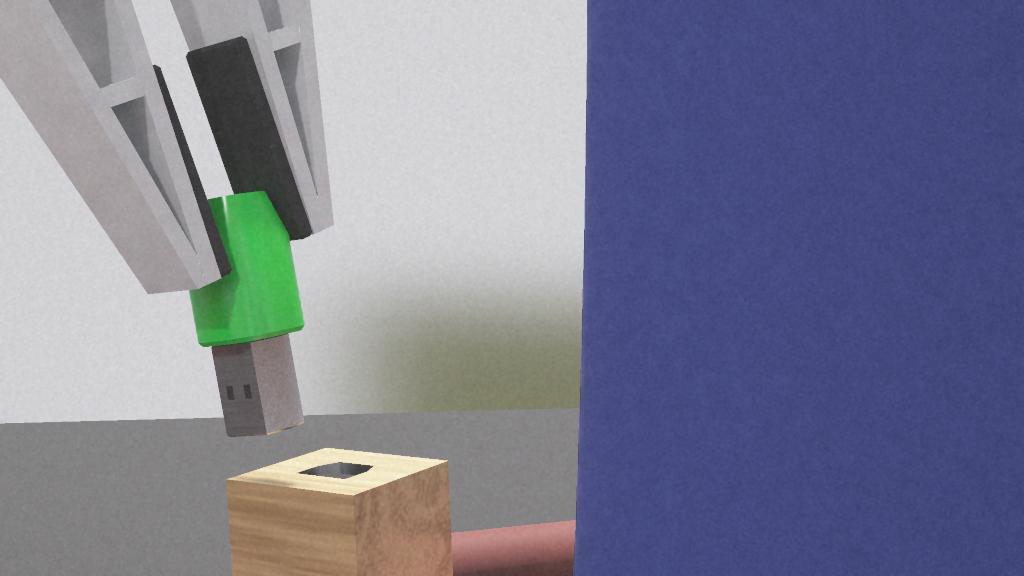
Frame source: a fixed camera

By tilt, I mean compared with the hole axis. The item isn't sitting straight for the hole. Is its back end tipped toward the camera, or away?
Away

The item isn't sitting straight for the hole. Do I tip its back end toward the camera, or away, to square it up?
Toward

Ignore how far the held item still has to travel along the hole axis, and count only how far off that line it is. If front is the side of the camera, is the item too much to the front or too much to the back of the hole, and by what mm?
Too much to the front, 4.8 mm.

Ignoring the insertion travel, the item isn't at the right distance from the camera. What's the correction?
Move it farther from the camera.

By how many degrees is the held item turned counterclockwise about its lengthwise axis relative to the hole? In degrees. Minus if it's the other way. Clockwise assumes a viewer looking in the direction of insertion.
-8

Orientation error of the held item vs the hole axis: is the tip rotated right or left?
right

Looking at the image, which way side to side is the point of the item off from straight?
Right
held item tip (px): (269, 430)
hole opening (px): (338, 469)
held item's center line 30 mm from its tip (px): (227, 199)
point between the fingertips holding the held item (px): (243, 258)
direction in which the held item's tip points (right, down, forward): [0.17, 0.98, 0.04]
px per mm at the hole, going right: 7.6
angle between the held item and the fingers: 13°
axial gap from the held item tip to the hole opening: 6.9 mm
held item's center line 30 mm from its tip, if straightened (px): (255, 196)
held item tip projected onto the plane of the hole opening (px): (272, 482)
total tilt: 8°
